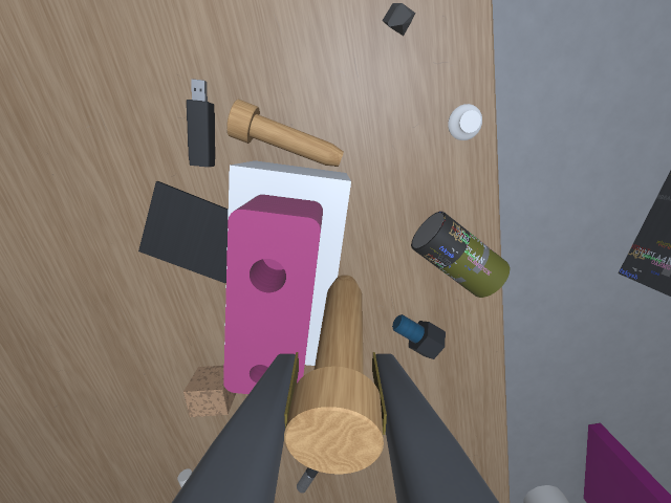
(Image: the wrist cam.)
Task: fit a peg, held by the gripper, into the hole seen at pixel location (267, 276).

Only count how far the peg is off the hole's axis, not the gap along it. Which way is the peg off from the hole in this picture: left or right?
right

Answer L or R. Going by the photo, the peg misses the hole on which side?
R

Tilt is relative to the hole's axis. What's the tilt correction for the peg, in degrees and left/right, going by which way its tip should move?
3.2° left

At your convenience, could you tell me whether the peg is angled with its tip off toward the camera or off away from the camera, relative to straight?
Toward
